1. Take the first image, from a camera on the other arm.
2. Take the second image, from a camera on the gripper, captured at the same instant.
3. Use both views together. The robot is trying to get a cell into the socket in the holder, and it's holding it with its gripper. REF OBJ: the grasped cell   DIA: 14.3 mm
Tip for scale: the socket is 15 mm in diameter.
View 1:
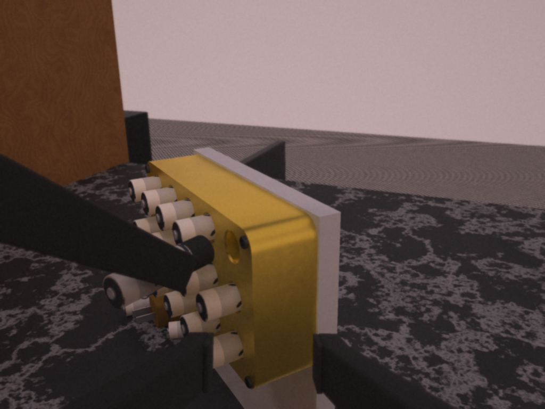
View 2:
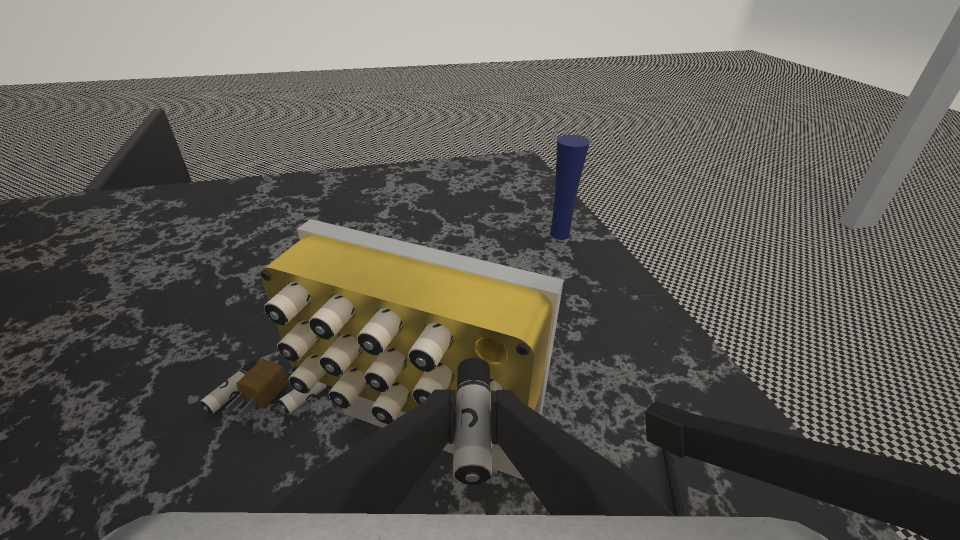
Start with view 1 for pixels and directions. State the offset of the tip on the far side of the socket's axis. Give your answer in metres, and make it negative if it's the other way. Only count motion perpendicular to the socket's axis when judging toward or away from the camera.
0.003
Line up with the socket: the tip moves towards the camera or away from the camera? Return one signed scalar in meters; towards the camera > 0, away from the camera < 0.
0.003
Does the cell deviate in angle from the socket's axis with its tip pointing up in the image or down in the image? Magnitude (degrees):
Up, 10°
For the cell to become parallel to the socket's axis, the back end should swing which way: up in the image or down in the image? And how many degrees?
Up, 10°
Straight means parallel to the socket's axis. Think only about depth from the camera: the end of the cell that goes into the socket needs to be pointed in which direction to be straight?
Toward the camera
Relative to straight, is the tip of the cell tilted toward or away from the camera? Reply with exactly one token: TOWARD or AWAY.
AWAY
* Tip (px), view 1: [204, 249]
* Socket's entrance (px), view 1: [231, 246]
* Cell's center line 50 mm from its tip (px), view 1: [112, 292]
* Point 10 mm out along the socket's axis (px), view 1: [212, 251]
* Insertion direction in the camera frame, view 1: [0.87, -0.18, 0.47]
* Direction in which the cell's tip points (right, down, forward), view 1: [0.63, -0.27, 0.73]
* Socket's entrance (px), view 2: [491, 351]
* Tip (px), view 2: [473, 367]
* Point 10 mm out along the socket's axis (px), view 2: [483, 366]
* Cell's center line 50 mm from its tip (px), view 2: [472, 475]
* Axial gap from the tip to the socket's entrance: 0.012 m
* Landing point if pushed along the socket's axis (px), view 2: [483, 348]
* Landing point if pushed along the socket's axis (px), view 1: [228, 243]
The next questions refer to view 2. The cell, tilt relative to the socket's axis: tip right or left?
Left
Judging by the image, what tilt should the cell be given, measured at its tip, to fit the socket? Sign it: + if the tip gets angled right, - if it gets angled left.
20°
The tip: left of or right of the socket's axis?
Left
